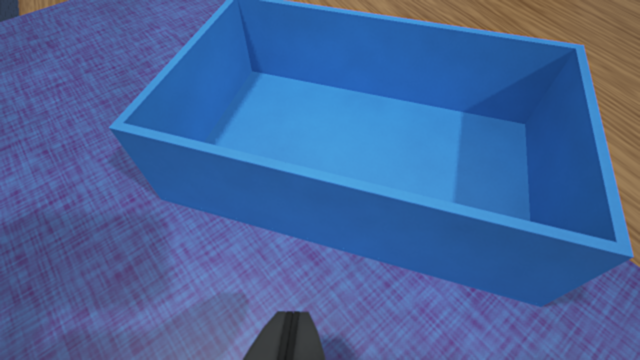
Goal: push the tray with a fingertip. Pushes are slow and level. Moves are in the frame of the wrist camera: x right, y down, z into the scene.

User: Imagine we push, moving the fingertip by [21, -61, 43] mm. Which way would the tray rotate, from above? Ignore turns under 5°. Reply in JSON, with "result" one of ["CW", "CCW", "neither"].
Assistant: {"result": "neither"}

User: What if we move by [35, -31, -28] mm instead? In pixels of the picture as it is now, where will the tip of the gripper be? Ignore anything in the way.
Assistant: [435, 230]

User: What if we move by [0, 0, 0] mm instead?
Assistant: [294, 317]
